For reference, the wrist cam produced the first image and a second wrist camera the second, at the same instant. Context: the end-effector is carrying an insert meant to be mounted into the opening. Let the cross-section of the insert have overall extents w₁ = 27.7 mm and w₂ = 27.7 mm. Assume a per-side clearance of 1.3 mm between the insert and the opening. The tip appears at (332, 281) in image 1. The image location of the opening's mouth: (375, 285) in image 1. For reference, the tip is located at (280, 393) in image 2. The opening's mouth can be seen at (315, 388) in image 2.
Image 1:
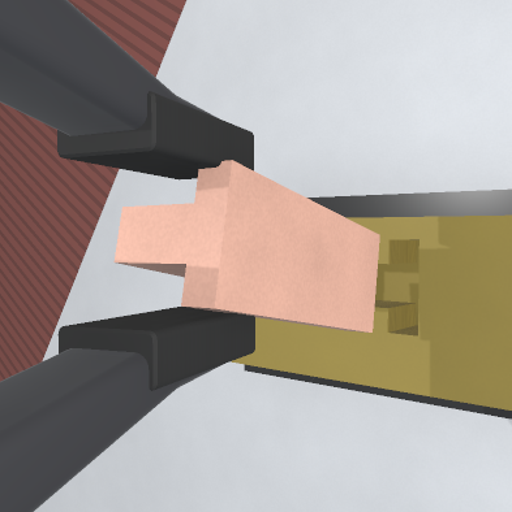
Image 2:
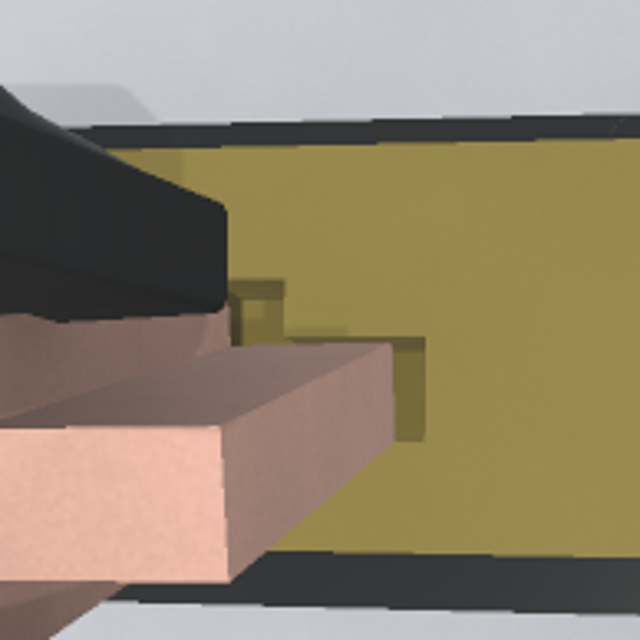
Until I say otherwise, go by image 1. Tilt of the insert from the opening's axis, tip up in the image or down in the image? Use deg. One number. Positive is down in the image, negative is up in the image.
10

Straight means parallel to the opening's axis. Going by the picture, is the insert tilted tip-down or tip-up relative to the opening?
tip-down

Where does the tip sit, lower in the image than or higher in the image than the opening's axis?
higher

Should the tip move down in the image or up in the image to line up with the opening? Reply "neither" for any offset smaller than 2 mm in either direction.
down

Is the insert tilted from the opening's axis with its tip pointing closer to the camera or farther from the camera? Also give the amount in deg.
farther, 5°

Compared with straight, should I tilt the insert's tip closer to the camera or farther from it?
Closer to the camera.

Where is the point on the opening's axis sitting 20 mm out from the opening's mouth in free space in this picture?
(344, 289)

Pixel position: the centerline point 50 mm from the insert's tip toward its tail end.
(228, 251)

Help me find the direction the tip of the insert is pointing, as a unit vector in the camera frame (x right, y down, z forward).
[0.52, 0.19, 0.84]

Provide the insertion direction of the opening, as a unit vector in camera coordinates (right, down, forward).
[0.58, 0.00, 0.81]

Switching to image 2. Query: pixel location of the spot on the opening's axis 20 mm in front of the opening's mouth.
(289, 377)

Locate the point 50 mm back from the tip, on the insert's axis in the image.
(136, 462)

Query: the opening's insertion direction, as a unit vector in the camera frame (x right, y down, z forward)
[0.15, 0.00, 0.99]

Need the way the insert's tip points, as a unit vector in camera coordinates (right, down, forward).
[0.22, -0.18, 0.96]

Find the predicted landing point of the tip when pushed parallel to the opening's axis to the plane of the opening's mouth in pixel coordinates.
(316, 406)

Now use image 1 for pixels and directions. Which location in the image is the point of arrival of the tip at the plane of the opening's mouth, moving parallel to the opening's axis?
(375, 277)

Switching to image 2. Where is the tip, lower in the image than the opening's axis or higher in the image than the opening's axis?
lower
